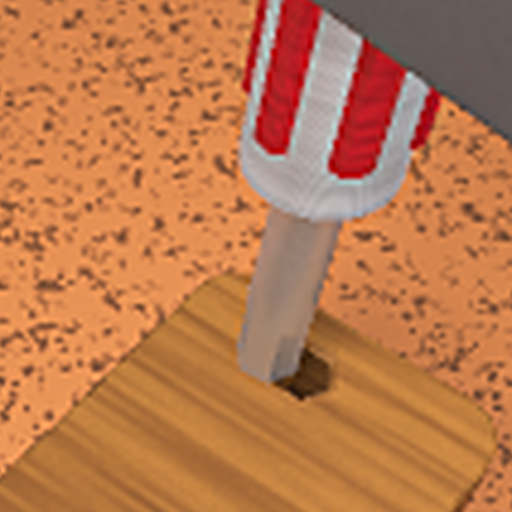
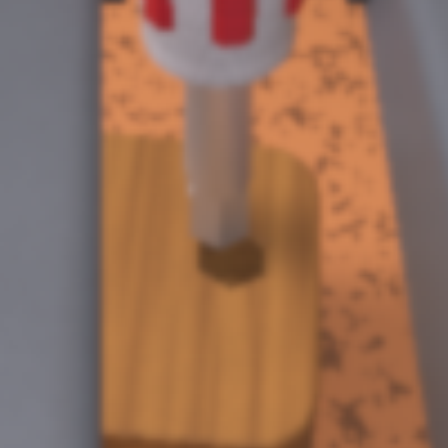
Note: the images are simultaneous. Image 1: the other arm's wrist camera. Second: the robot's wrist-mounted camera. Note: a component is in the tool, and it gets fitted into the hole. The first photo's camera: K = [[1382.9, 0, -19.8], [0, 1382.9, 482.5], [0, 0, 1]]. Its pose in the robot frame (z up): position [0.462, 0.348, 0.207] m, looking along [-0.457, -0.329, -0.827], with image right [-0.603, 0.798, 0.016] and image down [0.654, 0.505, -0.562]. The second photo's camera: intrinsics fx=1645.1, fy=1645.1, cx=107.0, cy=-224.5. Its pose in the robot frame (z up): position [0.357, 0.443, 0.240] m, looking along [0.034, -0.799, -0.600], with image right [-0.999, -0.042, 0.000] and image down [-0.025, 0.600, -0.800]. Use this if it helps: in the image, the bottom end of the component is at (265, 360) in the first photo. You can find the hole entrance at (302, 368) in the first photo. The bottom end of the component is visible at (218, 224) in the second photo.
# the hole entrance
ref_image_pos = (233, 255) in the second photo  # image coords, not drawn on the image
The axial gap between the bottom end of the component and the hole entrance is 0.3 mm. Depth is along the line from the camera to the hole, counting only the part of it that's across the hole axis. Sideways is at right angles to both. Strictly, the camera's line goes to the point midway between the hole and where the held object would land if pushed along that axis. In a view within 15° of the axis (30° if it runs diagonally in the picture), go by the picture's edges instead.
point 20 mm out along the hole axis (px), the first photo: (338, 259)
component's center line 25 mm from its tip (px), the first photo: (303, 224)
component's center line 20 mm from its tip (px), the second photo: (218, 117)
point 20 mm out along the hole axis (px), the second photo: (241, 147)
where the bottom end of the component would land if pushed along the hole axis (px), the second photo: (218, 225)
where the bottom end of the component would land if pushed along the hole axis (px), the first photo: (265, 361)
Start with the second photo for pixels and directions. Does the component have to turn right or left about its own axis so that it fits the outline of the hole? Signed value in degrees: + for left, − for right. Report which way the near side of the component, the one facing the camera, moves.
+6
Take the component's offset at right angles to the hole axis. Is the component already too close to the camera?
No
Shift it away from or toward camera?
Toward
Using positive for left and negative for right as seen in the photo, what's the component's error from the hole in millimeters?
+2 mm
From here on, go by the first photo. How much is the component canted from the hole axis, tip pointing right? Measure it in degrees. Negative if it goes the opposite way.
+1
